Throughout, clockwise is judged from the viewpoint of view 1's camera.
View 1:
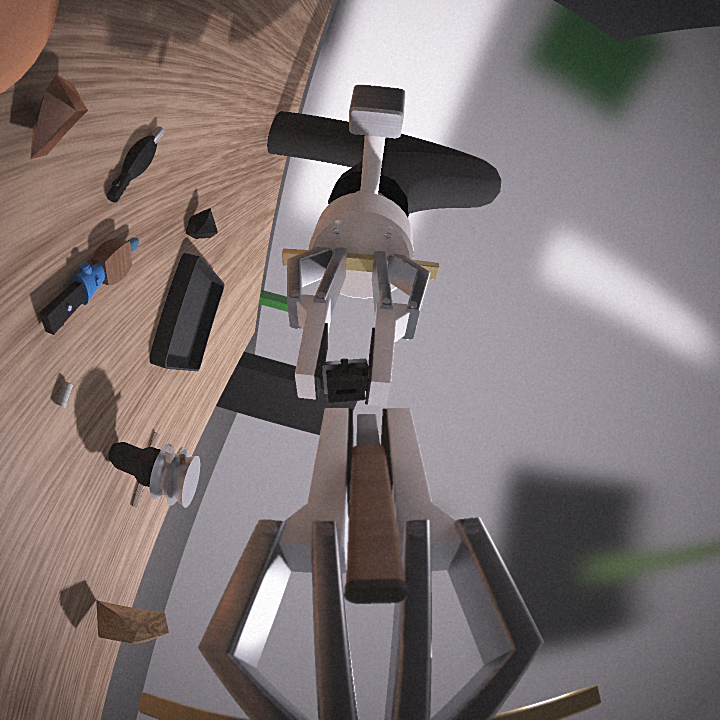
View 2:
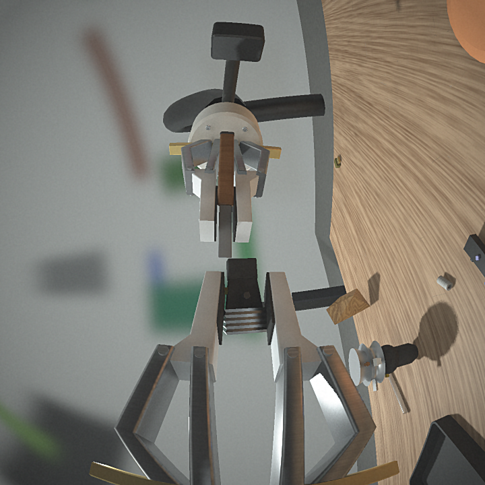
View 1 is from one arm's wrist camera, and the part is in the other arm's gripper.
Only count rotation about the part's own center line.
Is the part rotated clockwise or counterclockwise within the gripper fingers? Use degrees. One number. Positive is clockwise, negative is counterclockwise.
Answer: -10
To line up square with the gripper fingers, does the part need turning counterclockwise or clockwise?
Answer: clockwise
